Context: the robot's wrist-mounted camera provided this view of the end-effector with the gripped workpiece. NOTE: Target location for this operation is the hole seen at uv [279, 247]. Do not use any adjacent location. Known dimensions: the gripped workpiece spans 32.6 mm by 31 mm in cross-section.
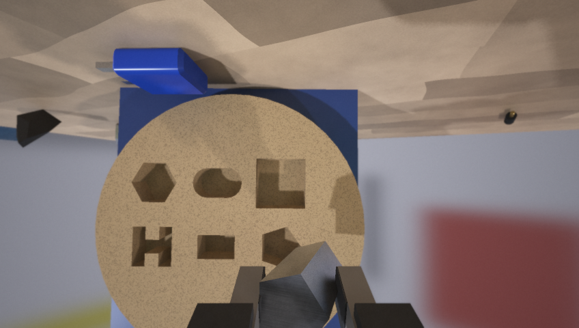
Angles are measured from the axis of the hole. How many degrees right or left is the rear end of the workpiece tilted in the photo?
20° left.
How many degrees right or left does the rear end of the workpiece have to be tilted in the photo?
20° right.
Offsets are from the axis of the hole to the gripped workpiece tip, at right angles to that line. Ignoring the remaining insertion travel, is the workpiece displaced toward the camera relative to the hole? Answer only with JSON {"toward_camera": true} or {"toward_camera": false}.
{"toward_camera": false}
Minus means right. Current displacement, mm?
-24.7 mm
